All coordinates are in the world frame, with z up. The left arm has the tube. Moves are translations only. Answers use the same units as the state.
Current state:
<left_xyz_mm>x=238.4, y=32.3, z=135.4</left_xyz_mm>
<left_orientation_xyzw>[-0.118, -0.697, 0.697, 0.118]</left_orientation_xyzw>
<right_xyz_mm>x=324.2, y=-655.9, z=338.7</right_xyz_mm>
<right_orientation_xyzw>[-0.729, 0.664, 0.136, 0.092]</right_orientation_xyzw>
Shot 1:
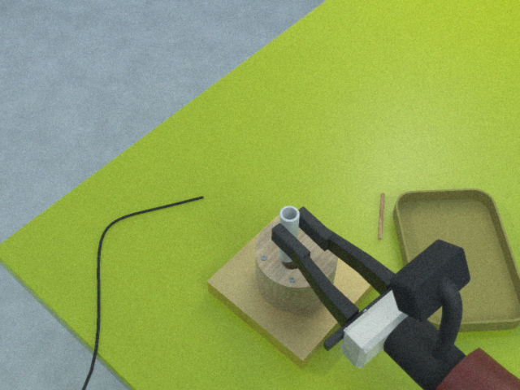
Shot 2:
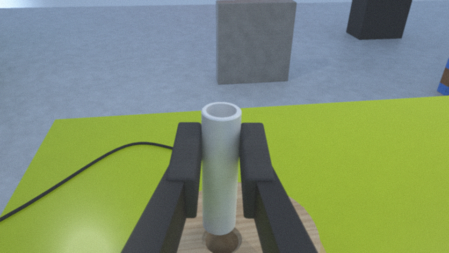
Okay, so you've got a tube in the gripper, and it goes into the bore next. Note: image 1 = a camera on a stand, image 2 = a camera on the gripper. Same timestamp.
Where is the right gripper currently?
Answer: x=324.2, y=-655.9, z=338.7
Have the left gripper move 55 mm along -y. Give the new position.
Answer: x=238.4, y=-22.7, z=135.4
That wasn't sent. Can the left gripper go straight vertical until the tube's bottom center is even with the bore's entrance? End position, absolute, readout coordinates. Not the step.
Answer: x=238.4, y=32.3, z=128.2
